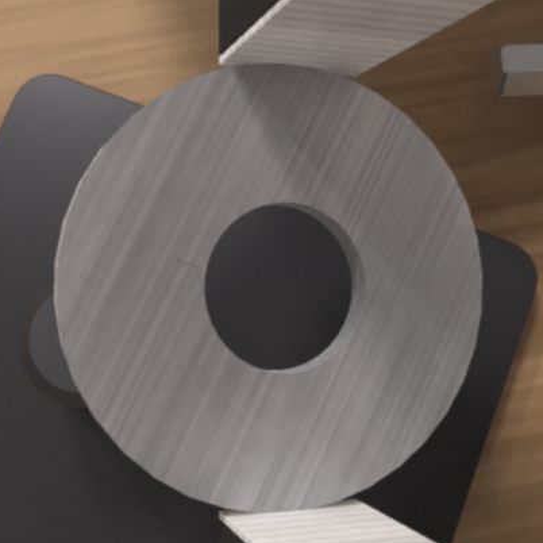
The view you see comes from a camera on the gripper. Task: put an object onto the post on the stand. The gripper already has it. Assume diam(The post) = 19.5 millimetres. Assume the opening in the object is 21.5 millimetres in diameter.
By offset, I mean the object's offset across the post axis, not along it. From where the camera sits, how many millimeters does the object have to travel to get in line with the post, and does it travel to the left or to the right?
27.0 mm, to the left
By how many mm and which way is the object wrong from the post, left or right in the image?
27.0 mm right
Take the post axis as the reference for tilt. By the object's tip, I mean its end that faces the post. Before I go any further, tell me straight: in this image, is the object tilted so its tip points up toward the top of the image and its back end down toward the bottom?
Yes
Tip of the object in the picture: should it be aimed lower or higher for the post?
lower
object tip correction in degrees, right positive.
18
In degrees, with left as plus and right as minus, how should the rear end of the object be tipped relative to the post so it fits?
+18°
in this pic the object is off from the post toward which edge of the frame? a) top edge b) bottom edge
a
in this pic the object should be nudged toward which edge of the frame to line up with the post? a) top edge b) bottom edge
b
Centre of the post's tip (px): (84, 338)
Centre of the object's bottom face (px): (276, 287)
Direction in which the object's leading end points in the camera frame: [-0.33, 0.00, 0.94]
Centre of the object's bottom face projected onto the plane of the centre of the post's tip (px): (275, 302)
